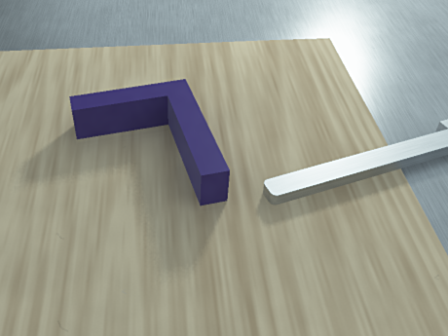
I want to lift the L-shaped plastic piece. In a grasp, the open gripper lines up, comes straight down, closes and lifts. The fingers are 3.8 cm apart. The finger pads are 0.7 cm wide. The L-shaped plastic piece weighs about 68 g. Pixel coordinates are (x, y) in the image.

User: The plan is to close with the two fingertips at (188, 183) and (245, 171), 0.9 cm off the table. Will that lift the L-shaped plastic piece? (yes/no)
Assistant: yes
